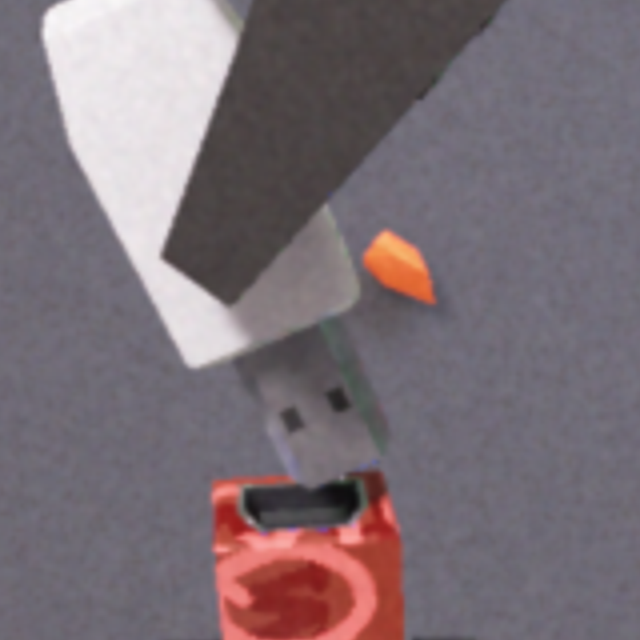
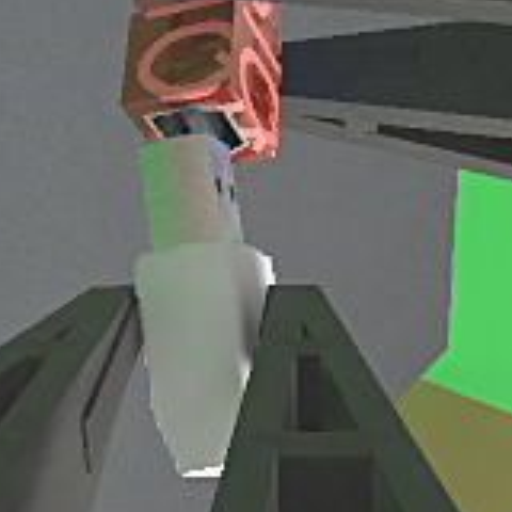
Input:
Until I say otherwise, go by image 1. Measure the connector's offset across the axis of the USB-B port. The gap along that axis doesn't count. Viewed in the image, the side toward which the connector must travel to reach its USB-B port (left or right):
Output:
Left

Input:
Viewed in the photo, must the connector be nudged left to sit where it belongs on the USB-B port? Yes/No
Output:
Yes

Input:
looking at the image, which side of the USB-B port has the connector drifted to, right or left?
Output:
right

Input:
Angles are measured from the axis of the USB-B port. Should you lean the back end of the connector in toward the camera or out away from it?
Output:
away

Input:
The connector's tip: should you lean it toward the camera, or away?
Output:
toward

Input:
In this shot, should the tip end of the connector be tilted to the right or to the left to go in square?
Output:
It should be tilted to the left.

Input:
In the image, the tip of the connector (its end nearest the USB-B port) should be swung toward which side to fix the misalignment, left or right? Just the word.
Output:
left
